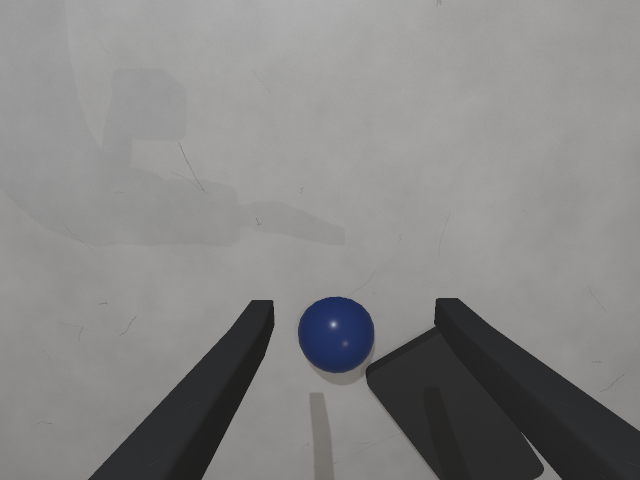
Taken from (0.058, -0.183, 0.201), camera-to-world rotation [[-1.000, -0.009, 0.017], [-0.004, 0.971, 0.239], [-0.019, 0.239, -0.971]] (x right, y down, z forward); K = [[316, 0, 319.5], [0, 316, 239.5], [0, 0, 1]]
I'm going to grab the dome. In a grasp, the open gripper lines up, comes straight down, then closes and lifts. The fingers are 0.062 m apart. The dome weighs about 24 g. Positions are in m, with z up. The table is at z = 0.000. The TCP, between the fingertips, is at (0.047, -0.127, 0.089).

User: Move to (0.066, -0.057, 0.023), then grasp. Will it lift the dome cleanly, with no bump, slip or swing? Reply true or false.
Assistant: false

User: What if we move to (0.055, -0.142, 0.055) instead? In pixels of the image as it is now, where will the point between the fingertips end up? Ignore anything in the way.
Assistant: (331, 251)

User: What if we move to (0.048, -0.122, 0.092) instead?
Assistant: (352, 328)

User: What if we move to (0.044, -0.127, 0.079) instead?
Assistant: (358, 301)

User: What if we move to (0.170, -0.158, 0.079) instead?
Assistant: (45, 226)

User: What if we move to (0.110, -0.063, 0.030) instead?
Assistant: (241, 363)

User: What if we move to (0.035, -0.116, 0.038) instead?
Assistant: (367, 288)

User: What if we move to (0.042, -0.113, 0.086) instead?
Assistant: (365, 341)

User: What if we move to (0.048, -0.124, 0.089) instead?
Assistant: (351, 320)
